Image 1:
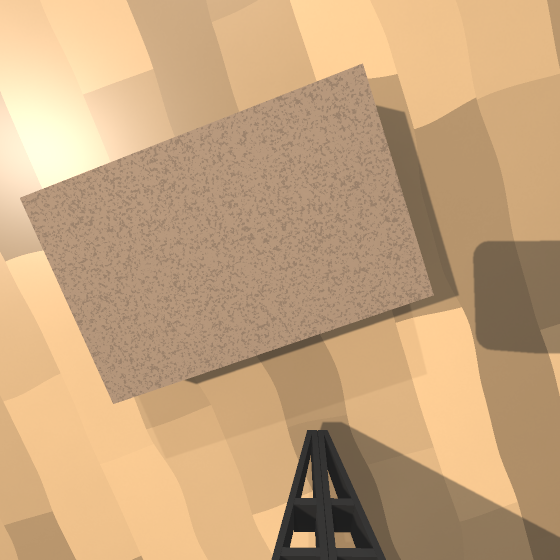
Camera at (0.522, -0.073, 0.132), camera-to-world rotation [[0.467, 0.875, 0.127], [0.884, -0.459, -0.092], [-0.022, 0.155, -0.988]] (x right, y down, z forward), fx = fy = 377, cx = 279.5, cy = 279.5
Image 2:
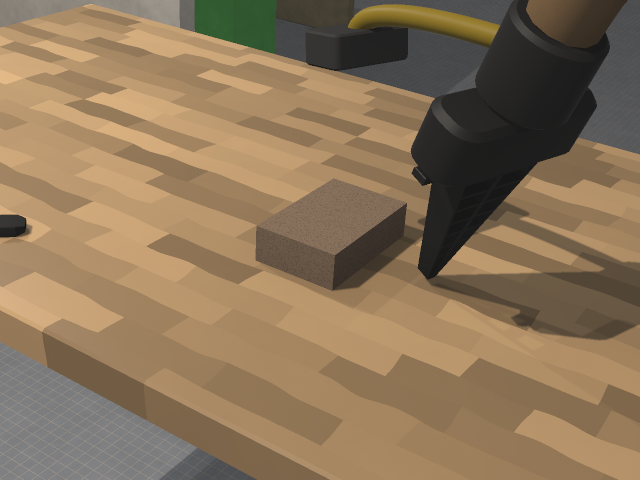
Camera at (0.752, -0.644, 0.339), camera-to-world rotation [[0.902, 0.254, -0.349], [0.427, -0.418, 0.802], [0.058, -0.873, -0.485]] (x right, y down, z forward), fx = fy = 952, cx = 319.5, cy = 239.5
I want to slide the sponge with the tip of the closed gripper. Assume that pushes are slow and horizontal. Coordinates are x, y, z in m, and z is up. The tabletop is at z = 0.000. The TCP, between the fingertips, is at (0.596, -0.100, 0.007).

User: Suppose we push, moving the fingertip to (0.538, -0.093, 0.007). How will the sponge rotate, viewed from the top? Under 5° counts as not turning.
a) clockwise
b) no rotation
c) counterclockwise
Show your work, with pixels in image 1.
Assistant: The push goes from (316, 440) to (257, 291).
In image 1, it goes mostly up.
The center of mass is at (235, 243).
The push's line passes through the center of mass.
Pushing up, through the center of mass, slides it with almost no turn.
Answer: b

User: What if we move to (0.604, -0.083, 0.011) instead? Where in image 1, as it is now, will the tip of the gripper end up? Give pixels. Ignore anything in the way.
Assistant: (371, 447)

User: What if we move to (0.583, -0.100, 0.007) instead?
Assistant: (300, 410)
